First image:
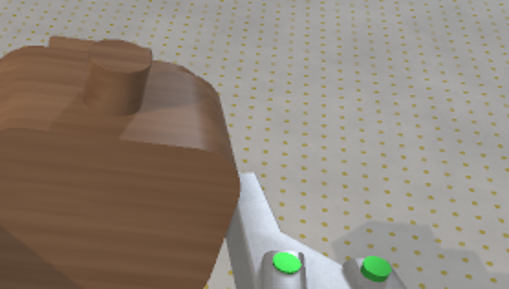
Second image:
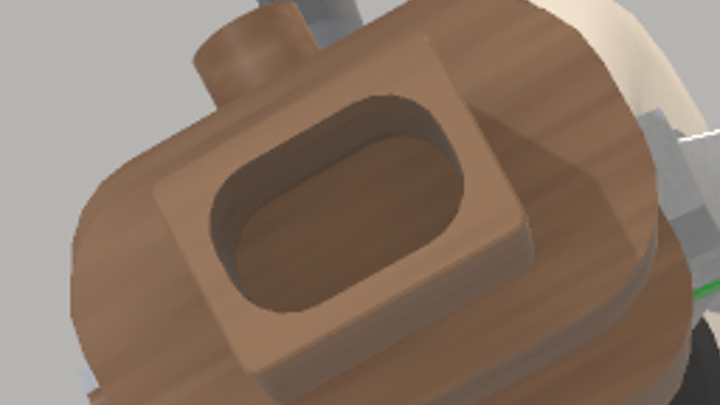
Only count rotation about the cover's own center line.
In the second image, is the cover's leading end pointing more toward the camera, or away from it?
Toward

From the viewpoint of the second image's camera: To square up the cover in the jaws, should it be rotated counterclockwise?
No

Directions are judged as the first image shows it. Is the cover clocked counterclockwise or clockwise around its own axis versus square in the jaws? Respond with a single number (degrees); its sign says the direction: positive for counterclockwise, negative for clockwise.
-4.9

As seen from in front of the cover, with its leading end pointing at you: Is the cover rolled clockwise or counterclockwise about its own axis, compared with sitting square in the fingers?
Counterclockwise

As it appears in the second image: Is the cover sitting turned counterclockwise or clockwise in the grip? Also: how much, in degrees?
Counterclockwise, 4.9 deg
